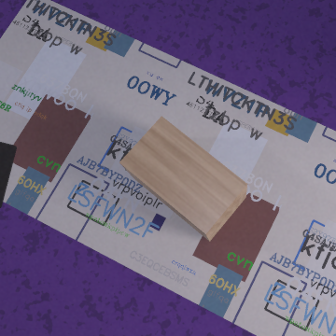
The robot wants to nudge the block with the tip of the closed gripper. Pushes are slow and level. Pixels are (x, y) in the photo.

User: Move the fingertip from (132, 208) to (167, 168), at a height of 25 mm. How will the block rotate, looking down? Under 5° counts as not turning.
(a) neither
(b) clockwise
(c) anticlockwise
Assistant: b
